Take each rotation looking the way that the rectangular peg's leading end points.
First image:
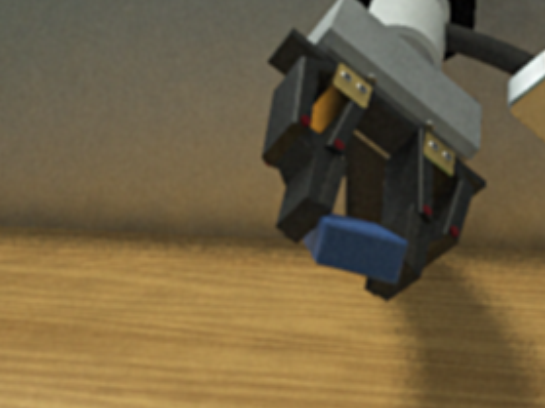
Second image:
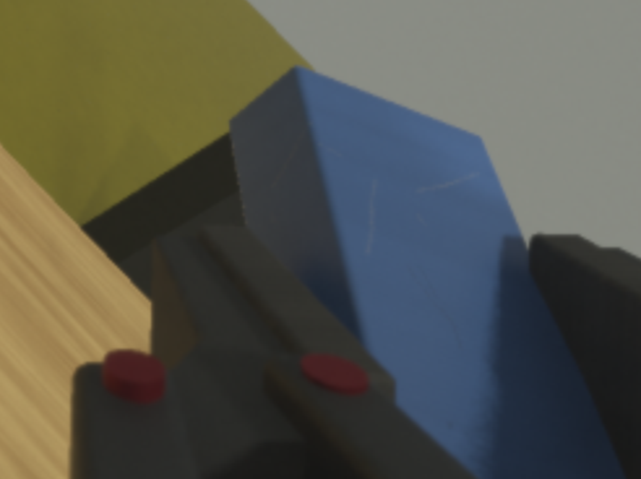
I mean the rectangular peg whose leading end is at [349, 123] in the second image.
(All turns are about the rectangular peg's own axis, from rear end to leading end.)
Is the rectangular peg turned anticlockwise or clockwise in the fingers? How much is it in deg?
20° clockwise
